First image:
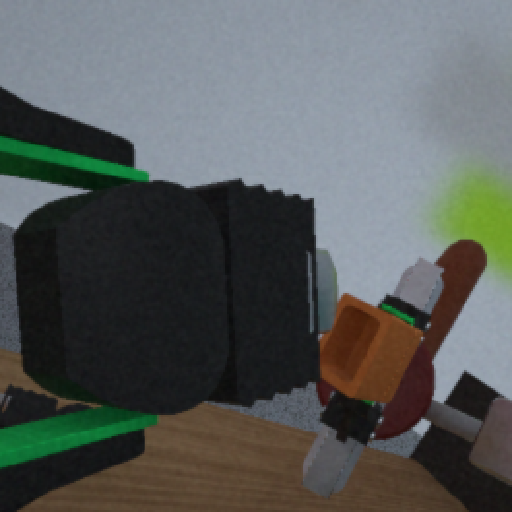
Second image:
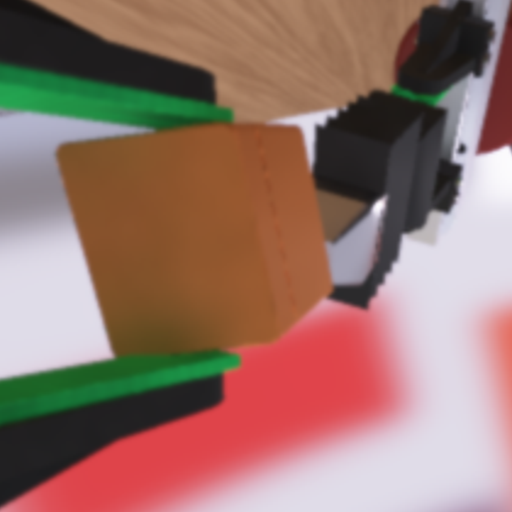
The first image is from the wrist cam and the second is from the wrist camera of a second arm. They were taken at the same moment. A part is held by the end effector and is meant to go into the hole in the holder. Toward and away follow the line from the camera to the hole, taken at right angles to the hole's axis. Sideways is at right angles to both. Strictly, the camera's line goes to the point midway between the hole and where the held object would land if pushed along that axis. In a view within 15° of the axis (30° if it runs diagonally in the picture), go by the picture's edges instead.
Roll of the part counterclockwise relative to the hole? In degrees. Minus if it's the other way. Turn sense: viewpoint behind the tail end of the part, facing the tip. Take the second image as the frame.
+22
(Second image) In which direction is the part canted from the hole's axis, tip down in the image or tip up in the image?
Down
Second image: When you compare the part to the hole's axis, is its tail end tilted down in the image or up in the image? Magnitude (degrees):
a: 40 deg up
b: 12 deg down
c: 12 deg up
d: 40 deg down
c
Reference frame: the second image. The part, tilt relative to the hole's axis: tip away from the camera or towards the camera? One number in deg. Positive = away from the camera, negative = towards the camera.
+16
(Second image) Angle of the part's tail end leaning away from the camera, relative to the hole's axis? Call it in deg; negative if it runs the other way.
-16
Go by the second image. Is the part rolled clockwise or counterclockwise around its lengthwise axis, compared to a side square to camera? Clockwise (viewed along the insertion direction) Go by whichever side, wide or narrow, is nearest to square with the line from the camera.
Clockwise
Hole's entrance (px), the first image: (348,342)
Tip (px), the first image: (326,290)
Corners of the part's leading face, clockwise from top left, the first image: (314,272), (337,271), (338,309), (316,309)
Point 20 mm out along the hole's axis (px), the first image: (311,329)
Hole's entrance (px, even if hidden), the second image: (251,219)
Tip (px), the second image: (313,259)
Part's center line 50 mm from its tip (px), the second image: (389,174)
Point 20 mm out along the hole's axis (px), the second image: (294,204)
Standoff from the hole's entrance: 0.0227 m
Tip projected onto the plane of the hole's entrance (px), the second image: (270,288)
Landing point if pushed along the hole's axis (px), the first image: (366,310)
